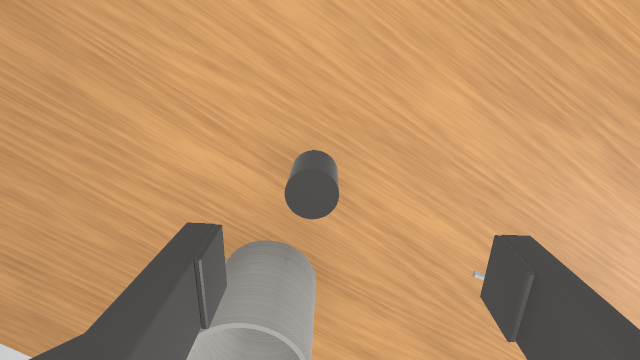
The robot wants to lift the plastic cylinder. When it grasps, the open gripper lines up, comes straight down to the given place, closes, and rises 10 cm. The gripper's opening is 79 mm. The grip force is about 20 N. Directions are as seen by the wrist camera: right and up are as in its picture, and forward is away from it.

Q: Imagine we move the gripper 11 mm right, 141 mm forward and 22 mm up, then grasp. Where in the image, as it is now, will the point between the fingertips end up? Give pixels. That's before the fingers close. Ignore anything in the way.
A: [350, 183]

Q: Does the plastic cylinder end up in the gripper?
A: No
